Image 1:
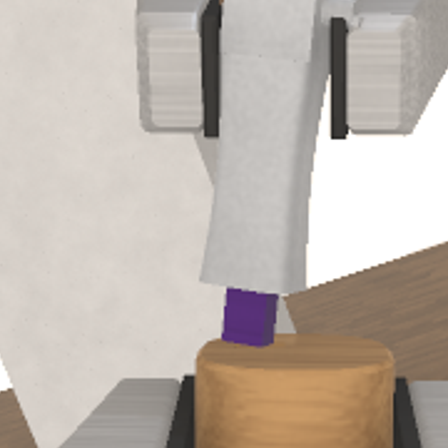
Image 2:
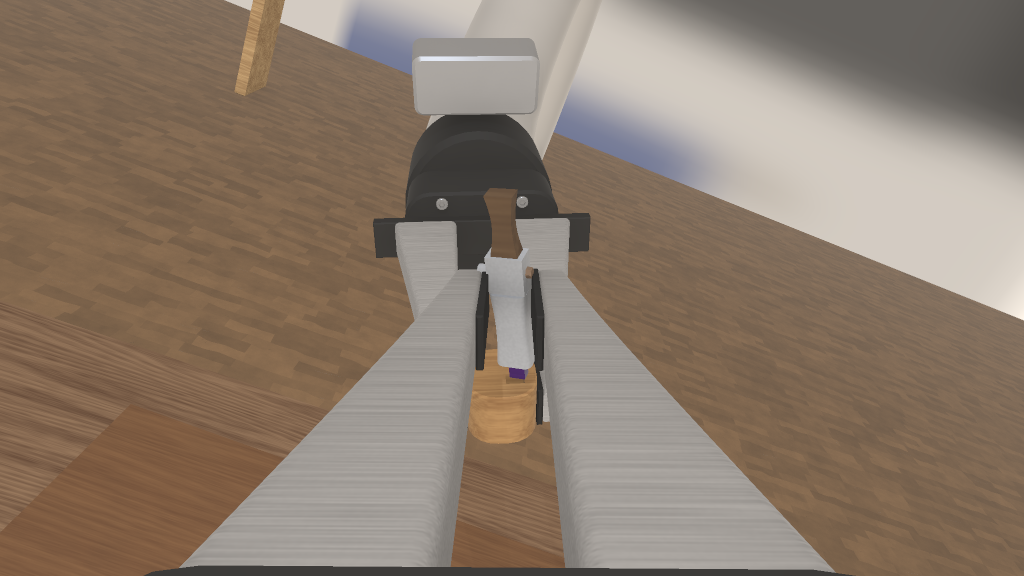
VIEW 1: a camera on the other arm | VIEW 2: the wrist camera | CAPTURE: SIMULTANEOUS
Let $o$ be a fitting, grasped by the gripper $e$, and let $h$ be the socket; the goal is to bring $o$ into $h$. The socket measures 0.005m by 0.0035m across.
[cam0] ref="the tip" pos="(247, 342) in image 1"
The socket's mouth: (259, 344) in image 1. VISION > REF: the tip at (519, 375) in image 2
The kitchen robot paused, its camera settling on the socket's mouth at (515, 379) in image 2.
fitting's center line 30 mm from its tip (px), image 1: (278, 35)
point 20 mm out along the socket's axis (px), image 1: (261, 142)
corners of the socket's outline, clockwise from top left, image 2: (505, 375), (523, 374), (524, 383), (506, 383)
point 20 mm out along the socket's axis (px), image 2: (515, 317)
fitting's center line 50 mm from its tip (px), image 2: (502, 208)
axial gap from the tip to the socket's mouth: 0.4 mm
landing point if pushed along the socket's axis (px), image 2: (519, 376)
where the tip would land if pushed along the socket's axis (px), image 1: (247, 346)

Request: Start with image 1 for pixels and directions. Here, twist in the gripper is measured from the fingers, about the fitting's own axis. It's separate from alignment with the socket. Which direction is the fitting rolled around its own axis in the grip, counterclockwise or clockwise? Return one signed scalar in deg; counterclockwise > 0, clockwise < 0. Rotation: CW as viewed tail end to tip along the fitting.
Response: -18

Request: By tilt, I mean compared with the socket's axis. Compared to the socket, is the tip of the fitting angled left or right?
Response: Left.

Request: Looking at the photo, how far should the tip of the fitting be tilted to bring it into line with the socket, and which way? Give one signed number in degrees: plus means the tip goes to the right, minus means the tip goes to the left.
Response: 5°

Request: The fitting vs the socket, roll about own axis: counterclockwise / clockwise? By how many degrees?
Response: clockwise, 23°

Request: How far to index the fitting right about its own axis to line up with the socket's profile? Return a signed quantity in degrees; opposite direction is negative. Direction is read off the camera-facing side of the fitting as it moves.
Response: +23

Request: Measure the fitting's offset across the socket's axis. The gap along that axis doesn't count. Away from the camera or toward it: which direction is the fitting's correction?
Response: Away from the camera.

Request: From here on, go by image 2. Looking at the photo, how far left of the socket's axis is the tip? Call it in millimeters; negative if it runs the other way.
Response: -1.1

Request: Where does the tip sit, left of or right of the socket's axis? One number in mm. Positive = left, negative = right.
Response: -1.1
